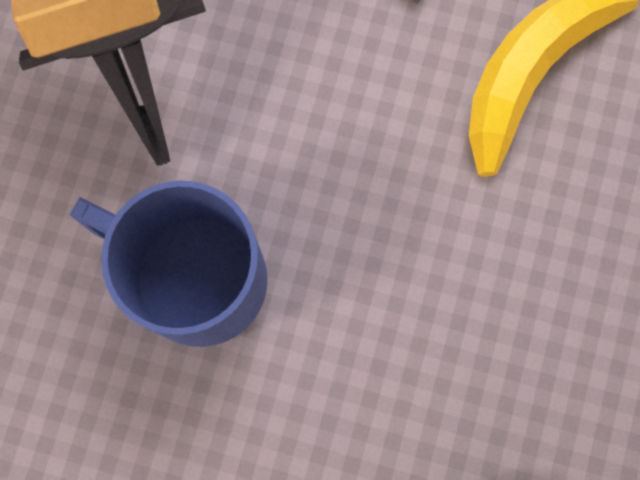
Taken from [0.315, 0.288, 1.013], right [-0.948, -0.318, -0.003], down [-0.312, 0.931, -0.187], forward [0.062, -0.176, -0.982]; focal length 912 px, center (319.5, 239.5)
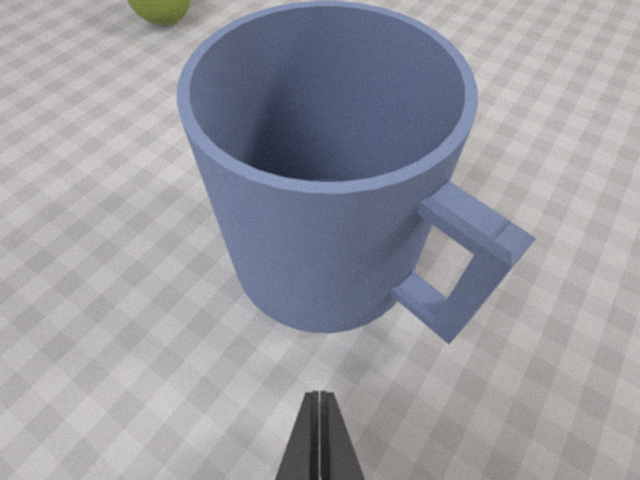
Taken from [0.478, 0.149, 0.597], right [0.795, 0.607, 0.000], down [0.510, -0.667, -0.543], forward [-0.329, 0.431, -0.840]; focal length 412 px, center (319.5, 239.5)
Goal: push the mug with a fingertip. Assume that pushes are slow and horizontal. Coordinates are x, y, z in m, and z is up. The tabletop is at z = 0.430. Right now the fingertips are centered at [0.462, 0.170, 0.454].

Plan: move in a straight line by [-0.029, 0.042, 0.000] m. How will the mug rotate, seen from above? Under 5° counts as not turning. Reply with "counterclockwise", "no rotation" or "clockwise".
no rotation

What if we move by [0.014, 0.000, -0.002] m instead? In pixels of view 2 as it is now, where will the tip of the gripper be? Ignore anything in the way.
[353, 438]

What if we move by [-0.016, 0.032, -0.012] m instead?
[336, 322]

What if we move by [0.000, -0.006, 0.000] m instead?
[308, 425]

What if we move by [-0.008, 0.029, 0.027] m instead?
[355, 296]

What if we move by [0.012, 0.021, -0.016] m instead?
[380, 391]
